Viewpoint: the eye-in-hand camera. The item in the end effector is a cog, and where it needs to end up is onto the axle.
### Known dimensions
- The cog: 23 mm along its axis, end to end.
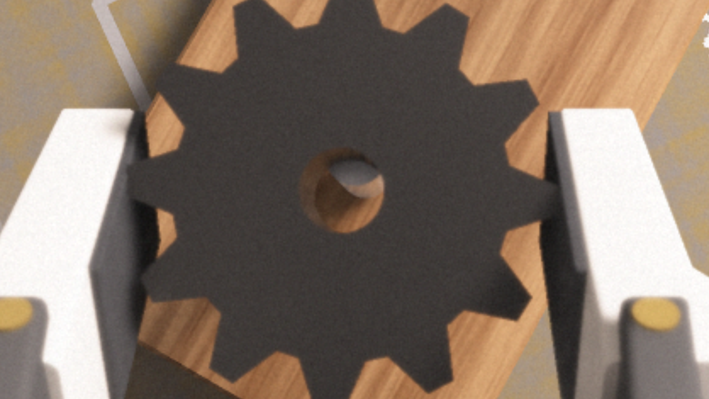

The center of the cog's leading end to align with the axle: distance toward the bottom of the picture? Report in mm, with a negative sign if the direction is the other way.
-5.9

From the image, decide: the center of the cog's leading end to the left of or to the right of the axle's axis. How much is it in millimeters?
0.5 mm left

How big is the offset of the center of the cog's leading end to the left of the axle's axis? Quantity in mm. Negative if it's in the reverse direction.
0.5

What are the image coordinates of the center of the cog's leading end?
(351, 197)

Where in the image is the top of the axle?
(356, 153)

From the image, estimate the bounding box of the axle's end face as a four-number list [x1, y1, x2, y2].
[324, 122, 387, 185]

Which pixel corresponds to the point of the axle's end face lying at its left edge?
(324, 153)

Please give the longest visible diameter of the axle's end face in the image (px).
64

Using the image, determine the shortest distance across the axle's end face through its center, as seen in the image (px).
63

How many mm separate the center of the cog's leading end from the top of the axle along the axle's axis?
Can't tell exactly when looking along the axis: about 0 to 18 mm. A side view would help.

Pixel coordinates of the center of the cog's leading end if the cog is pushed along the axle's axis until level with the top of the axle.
(351, 197)

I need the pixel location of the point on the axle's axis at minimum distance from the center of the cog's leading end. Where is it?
(355, 152)
